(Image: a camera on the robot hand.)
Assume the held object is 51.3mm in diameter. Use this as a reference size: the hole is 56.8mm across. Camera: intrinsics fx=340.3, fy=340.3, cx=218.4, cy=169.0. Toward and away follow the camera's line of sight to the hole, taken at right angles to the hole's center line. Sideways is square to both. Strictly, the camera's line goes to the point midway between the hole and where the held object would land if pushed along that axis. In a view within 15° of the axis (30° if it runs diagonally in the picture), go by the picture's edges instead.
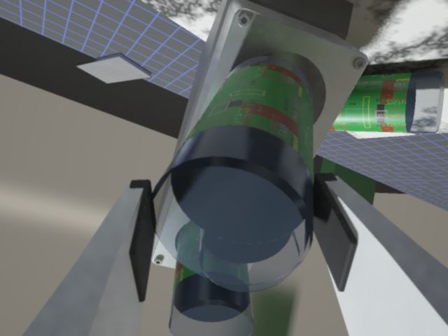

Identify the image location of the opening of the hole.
(277, 101)

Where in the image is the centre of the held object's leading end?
(266, 101)

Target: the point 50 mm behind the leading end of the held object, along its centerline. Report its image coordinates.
(253, 142)

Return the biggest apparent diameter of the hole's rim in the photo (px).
99 px

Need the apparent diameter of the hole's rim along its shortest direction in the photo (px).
89 px

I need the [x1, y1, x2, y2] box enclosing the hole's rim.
[229, 51, 325, 143]

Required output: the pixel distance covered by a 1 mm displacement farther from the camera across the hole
1.6

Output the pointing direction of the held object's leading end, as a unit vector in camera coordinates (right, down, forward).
[0.22, -0.53, 0.82]

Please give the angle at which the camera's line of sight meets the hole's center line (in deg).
23.5 degrees

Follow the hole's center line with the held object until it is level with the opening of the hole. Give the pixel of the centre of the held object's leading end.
(264, 96)

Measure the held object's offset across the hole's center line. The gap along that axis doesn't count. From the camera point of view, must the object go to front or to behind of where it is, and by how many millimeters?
To behind, 5.8 mm

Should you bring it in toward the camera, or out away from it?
Out away from it

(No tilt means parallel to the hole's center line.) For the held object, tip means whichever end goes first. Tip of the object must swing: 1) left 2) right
1

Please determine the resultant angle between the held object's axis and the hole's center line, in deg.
13.9 degrees
